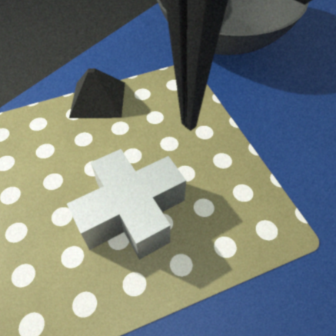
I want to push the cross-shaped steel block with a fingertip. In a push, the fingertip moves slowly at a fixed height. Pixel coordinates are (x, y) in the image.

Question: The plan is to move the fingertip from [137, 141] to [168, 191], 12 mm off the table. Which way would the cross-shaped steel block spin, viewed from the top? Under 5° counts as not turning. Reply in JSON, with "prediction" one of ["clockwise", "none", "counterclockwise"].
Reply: {"prediction": "clockwise"}
